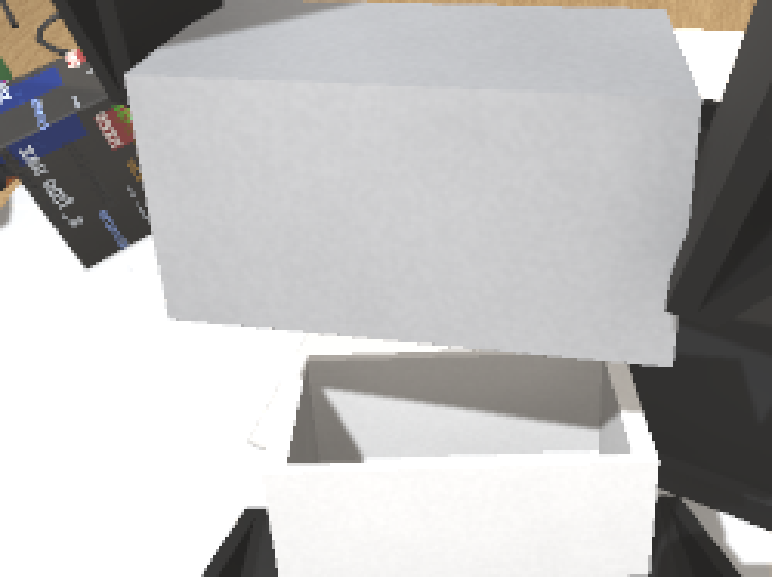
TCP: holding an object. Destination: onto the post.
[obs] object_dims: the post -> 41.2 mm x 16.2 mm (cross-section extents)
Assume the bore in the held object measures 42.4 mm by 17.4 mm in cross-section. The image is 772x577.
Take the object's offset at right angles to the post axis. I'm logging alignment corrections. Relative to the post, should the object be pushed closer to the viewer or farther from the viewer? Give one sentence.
It should be pushed farther from the viewer.

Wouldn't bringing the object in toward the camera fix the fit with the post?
No

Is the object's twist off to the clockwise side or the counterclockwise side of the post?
clockwise

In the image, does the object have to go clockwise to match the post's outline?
No.

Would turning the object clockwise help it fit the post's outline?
No.

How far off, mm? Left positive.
2.6 mm

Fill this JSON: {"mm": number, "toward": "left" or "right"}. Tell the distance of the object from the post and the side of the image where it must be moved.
{"mm": 2.6, "toward": "right"}

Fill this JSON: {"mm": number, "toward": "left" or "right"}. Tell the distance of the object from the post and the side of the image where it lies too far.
{"mm": 2.6, "toward": "left"}

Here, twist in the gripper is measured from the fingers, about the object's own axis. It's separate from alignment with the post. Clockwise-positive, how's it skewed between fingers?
-12°

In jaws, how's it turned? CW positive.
-12°
